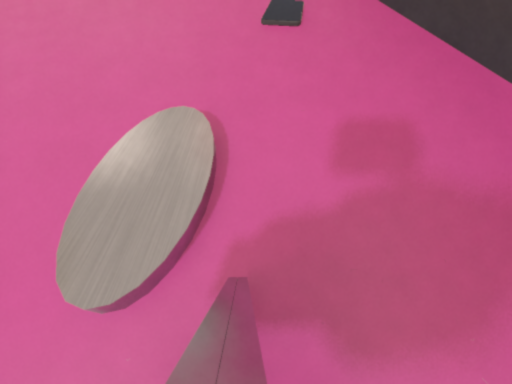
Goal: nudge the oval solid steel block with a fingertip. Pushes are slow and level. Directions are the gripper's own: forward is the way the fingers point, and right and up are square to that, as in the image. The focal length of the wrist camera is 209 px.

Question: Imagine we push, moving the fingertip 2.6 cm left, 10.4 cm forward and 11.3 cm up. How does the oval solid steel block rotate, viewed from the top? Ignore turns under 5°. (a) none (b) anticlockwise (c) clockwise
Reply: a
